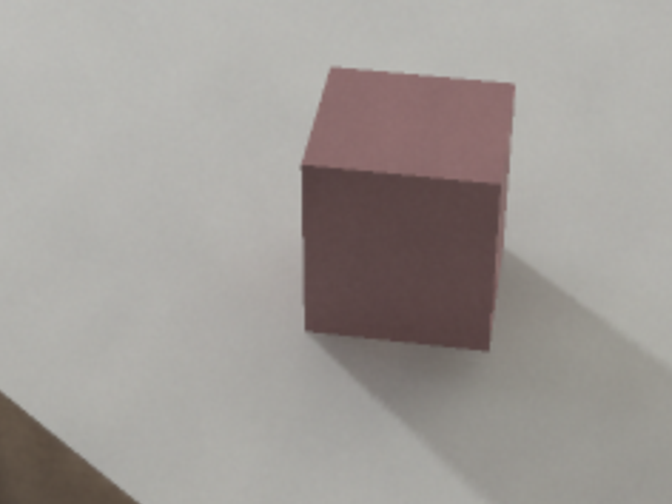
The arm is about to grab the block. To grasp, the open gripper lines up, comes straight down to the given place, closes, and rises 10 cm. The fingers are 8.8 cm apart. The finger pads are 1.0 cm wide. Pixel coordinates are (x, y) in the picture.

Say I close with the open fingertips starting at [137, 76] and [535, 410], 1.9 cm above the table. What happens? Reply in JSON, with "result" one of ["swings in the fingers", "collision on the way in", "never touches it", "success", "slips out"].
{"result": "slips out"}
